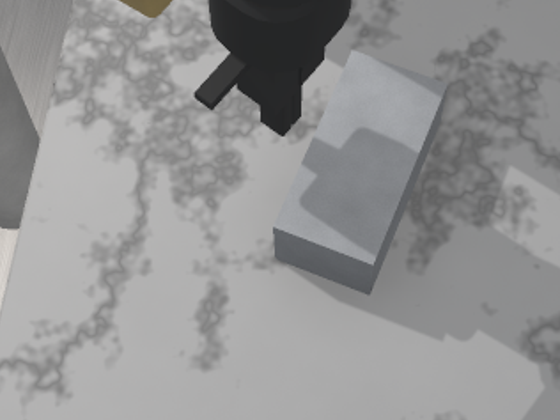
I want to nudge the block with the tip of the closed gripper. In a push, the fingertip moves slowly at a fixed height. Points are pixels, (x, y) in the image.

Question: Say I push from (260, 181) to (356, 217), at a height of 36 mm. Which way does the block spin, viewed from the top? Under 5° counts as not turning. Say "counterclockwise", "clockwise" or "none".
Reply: counterclockwise
